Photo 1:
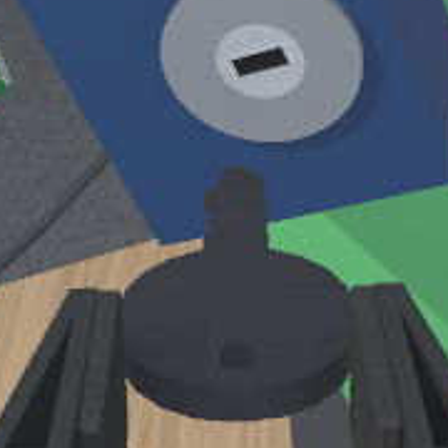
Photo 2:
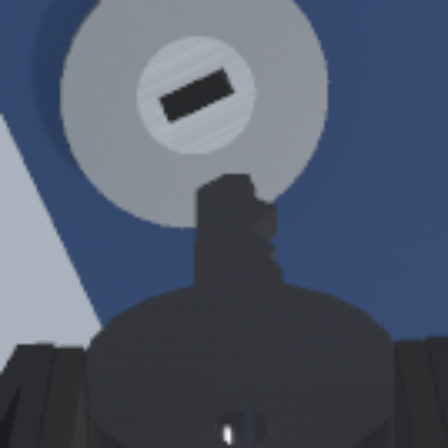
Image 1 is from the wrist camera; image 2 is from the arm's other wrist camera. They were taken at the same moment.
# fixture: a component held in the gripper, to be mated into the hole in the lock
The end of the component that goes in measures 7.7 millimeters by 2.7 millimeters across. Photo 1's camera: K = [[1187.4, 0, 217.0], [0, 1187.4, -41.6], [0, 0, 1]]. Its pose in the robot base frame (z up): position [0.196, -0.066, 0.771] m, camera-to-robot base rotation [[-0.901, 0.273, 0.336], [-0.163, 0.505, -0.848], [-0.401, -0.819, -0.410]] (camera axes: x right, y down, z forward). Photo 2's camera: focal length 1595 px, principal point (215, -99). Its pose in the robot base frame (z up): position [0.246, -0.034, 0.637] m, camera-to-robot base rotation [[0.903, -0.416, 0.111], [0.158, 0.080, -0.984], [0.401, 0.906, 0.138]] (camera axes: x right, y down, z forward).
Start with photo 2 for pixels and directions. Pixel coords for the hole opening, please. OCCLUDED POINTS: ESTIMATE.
(196, 95)
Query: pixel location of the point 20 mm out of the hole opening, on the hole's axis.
(225, 134)
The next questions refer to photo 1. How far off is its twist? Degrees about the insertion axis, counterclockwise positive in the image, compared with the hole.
-22
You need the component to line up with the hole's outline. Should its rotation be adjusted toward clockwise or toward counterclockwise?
It should be adjusted toward counterclockwise.
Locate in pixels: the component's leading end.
(233, 175)
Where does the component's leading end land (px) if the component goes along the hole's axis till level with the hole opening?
(263, 46)
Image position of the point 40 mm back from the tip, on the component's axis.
(237, 371)
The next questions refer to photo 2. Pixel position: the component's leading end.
(236, 186)
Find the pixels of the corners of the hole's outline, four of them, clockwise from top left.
(157, 98), (223, 67), (235, 92), (169, 124)
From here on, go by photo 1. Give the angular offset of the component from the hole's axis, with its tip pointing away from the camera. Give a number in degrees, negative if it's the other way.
15
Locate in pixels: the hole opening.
(260, 61)
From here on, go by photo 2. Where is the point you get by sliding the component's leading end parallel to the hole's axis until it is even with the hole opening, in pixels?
(192, 120)
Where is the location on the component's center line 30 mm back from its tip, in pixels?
(240, 367)
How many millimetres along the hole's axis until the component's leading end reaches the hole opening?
29.4 mm
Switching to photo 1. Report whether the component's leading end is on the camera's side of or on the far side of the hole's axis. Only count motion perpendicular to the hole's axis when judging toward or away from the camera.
Camera's side
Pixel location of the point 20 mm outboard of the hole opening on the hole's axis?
(240, 145)
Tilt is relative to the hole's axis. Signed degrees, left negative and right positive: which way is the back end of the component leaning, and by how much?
+7°
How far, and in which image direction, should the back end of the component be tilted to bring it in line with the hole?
7° to the left
